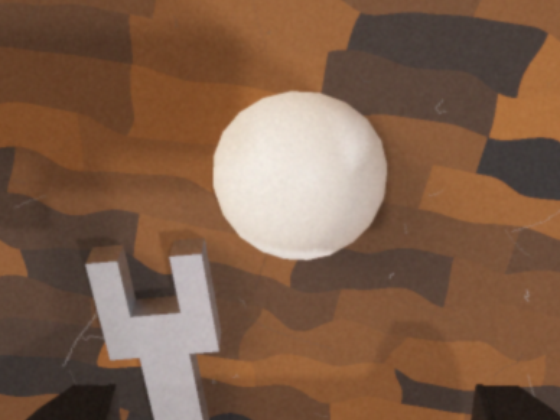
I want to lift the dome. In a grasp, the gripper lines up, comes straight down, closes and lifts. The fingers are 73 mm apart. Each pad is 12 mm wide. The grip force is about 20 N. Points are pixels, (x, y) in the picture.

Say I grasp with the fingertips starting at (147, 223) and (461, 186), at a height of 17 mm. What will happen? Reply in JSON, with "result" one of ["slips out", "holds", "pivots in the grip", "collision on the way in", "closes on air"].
{"result": "slips out"}
